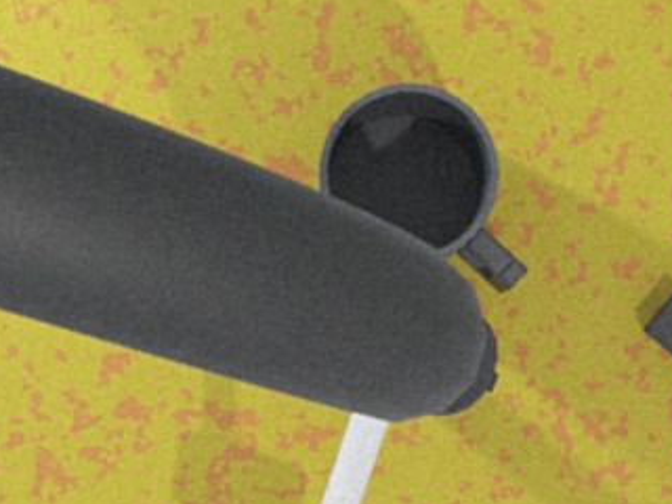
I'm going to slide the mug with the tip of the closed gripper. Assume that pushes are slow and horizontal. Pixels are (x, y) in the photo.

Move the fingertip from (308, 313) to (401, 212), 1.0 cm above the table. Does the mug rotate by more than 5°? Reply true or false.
false
